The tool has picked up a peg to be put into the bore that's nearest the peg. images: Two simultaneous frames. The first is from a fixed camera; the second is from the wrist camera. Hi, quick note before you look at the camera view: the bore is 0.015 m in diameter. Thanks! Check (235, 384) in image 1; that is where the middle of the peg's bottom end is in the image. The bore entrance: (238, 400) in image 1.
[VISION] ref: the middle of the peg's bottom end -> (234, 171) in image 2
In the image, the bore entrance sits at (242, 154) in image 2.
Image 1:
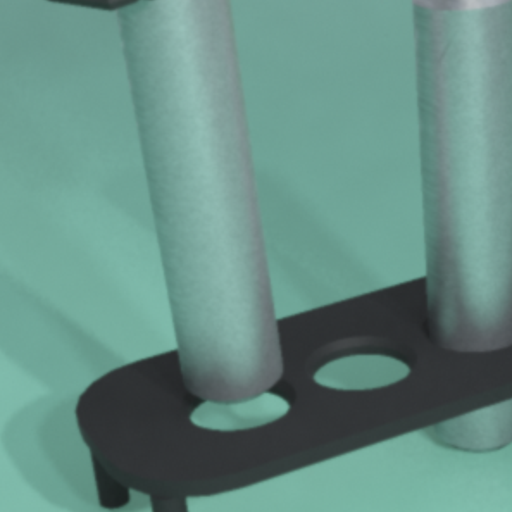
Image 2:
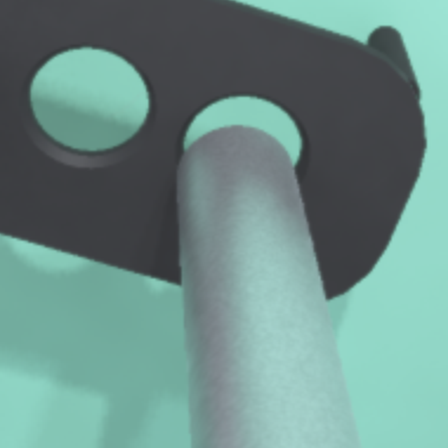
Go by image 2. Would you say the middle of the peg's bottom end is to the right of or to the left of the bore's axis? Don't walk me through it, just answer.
left
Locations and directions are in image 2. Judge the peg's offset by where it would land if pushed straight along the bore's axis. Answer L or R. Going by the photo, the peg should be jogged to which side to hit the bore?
R
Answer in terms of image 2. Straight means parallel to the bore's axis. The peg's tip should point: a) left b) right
b
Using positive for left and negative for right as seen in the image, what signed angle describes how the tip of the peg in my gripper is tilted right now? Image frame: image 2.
3°
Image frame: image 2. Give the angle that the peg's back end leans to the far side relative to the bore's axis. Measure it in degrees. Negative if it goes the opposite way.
-1
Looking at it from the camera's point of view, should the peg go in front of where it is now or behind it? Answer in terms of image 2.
front
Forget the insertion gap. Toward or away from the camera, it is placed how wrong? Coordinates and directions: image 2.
Too far away from the camera
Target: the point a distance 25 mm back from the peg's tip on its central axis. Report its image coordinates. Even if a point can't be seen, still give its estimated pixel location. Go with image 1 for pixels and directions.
(210, 233)
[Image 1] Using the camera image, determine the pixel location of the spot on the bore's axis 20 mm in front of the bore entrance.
(223, 277)
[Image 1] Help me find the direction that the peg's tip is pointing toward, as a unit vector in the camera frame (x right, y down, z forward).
[0.12, 0.84, 0.53]
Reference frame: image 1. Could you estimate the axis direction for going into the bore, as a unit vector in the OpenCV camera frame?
[0.09, 0.87, 0.48]
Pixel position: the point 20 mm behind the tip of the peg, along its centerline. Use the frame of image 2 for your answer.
(246, 256)
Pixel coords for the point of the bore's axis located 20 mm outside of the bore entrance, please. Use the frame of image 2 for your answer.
(246, 238)
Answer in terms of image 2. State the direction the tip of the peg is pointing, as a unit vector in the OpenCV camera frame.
[-0.06, -0.33, 0.94]
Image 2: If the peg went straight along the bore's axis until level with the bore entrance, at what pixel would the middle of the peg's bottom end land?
(234, 165)
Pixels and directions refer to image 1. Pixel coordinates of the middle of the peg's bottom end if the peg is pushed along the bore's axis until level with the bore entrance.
(236, 394)
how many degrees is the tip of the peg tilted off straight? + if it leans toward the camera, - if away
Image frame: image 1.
-3°
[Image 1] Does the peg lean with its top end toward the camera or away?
toward
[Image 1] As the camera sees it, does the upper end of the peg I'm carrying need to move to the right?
Yes
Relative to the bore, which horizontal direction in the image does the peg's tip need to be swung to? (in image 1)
Left
